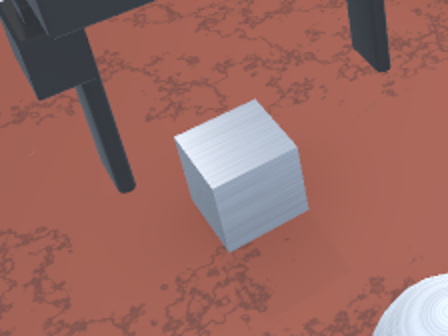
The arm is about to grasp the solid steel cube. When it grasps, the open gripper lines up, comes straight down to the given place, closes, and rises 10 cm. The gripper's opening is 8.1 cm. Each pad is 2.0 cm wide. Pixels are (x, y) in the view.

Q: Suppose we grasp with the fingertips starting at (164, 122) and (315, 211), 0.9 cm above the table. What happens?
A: It's held firmly, and lifts cleanly.
